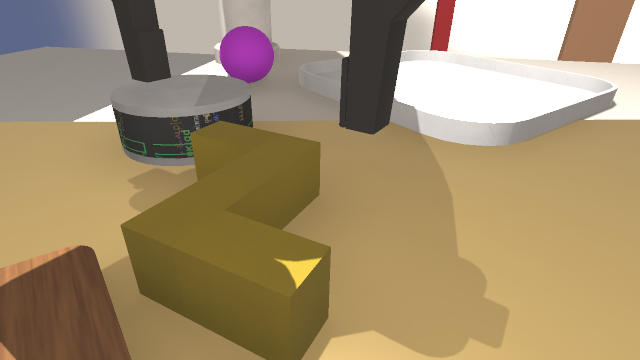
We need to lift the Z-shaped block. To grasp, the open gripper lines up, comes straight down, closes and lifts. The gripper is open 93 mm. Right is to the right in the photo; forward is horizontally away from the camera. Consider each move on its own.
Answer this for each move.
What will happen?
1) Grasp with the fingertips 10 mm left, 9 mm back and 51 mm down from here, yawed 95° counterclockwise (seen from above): A finger hits the Z-shaped block on the way in.
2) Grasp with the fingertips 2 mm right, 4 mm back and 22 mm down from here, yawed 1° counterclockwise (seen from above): The fingers miss it, and close on air.
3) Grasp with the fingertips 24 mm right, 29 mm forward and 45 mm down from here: A finger hits the Z-shaped block on the way in.
